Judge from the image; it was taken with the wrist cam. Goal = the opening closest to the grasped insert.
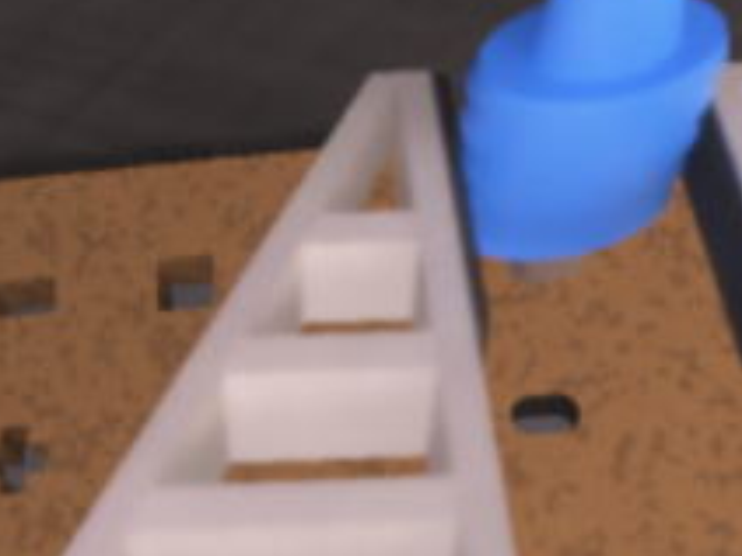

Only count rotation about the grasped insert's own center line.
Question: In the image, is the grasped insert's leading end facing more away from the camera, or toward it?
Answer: away
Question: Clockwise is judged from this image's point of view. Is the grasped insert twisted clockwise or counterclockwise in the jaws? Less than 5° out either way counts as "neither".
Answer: counterclockwise
